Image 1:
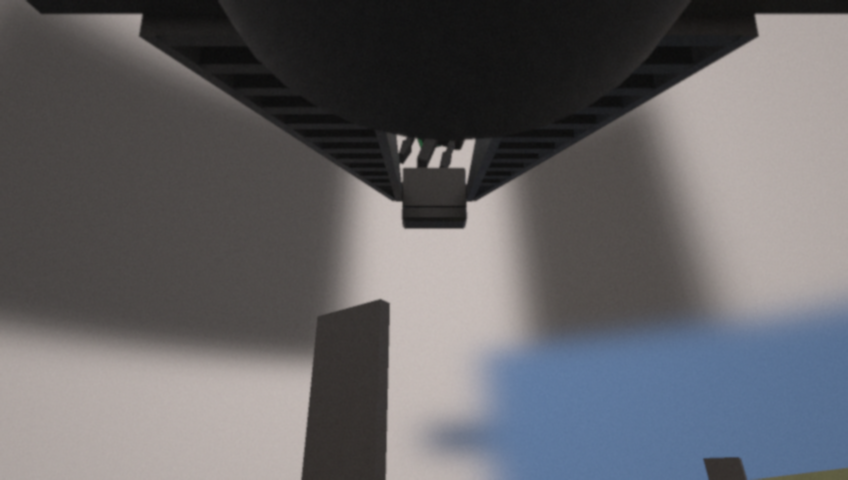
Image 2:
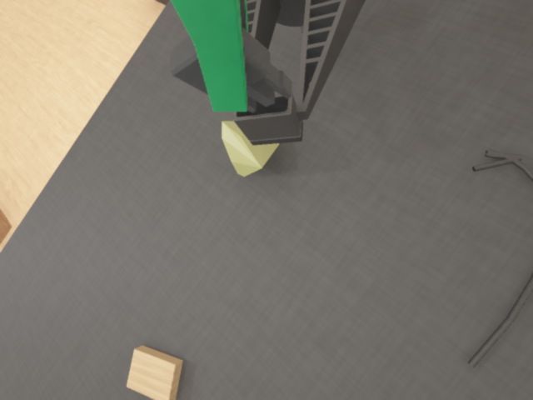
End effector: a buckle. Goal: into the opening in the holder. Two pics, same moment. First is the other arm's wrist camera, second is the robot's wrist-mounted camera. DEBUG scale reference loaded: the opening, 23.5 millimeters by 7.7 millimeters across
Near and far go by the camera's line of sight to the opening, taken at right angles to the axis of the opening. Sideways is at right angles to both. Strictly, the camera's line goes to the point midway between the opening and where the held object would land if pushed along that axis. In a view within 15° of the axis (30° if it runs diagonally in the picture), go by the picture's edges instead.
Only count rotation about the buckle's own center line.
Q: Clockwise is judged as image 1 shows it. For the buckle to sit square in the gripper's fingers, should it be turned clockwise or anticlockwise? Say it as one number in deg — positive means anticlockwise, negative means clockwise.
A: -10
